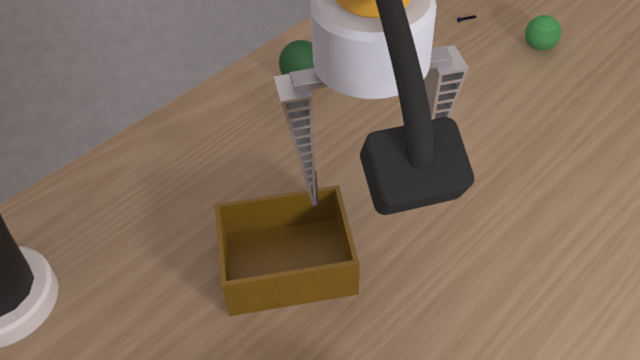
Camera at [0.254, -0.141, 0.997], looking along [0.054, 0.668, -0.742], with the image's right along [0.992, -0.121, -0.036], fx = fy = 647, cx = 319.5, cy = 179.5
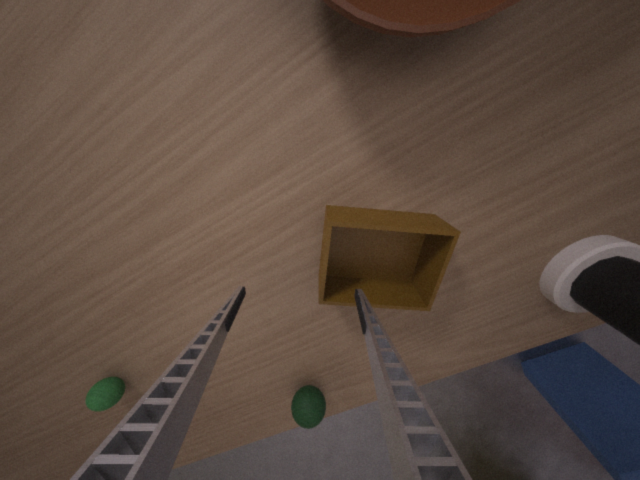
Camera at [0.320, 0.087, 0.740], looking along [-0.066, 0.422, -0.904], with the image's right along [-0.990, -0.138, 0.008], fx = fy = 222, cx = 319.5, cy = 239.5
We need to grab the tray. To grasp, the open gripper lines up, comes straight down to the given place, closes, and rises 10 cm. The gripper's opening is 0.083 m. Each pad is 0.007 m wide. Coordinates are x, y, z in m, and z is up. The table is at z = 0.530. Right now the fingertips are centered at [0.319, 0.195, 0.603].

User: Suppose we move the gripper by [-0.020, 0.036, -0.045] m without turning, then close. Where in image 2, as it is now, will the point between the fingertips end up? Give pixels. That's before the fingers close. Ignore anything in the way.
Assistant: [319, 293]

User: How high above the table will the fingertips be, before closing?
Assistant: 0.028 m

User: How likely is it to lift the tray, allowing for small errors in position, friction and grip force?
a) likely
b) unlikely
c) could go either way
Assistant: b
